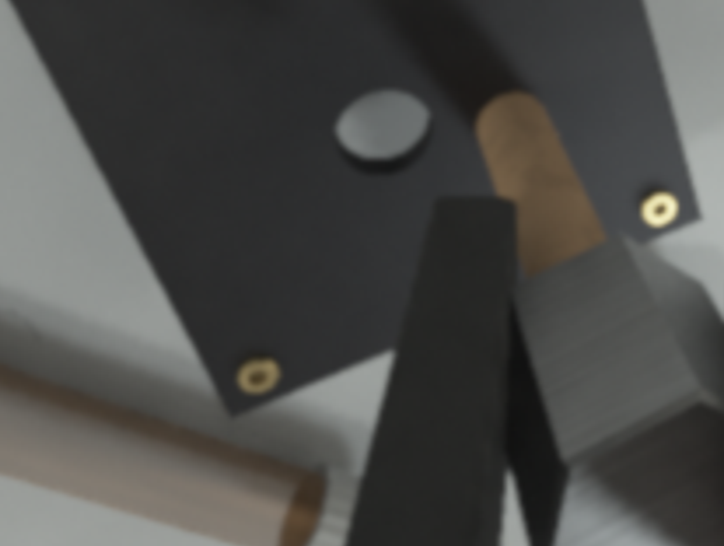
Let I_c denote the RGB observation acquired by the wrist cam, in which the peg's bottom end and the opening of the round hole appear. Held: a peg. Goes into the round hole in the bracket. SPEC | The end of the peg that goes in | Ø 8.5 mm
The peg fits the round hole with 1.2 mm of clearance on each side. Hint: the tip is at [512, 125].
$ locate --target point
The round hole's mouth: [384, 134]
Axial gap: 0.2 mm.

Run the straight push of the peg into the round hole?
Not yet. Shift the peg 14.5 mm left and 4.0 mm to the near side. Then push it straight in.
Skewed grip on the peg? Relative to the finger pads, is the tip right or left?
left
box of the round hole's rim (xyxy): [336, 91, 431, 175]
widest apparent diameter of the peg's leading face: 71 px
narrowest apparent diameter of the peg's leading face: 61 px
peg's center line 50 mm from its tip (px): [646, 452]
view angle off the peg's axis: 30.8°
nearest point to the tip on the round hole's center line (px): [384, 134]
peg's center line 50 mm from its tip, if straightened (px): [644, 452]
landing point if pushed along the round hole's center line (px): [512, 124]
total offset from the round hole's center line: 15.1 mm
